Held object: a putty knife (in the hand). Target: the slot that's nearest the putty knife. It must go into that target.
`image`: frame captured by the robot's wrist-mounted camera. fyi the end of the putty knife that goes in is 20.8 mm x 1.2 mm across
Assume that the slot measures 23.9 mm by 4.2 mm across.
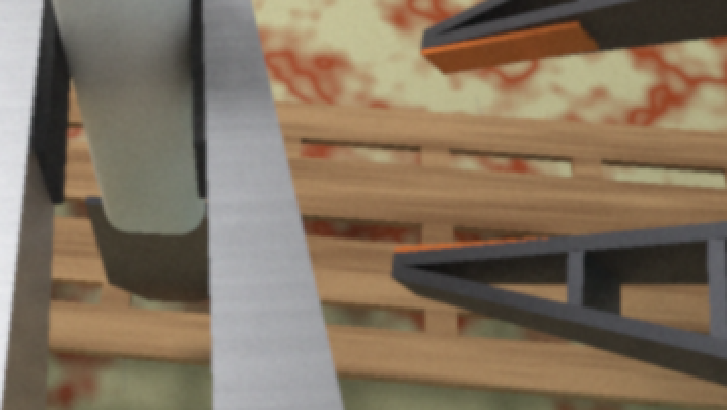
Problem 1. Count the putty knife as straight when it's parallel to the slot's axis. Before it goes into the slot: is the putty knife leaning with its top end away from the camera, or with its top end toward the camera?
toward

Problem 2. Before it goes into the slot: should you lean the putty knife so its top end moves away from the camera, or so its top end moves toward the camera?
away

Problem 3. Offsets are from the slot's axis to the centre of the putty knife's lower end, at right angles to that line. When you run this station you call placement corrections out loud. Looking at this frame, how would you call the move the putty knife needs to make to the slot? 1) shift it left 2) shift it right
2

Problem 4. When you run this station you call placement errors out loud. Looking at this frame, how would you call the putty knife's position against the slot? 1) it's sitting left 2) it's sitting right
1

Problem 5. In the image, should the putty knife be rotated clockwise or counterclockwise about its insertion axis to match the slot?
clockwise

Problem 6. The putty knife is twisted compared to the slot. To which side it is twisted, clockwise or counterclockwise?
Counterclockwise

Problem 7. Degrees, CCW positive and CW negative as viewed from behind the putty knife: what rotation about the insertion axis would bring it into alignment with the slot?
-2°

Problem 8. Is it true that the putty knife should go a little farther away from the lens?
Yes
